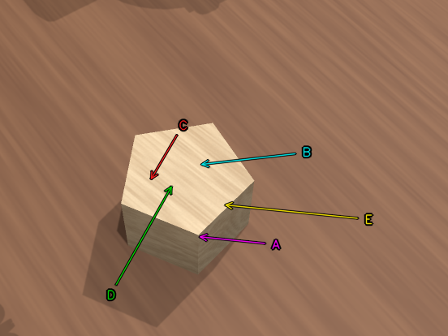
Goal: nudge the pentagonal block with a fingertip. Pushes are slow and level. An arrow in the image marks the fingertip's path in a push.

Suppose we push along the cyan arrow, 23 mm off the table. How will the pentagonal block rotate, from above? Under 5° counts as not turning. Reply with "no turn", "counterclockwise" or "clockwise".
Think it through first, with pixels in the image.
The push goes from (295, 153) to (201, 164).
In the image, it goes mostly left.
The center of mass is at (184, 196). Projected to the push's height, it's at (184, 190).
The push's line passes above the center of mass.
Pushing left, above the center of mass, turns it counterclockwise.
Answer: counterclockwise
